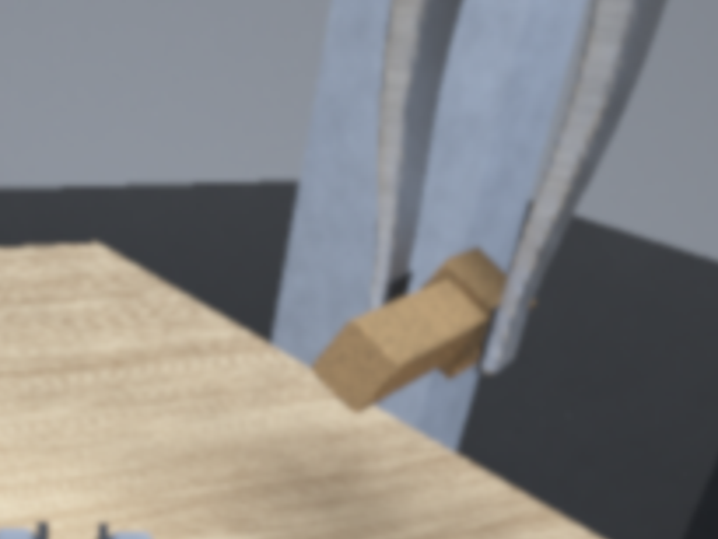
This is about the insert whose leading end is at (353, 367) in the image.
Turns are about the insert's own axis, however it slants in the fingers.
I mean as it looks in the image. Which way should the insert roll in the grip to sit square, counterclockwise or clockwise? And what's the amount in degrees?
Counterclockwise, 28.2 deg
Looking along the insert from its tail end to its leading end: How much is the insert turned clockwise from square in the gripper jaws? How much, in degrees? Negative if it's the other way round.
-28.2
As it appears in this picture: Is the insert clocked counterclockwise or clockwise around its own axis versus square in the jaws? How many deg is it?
Clockwise, 28.2 deg
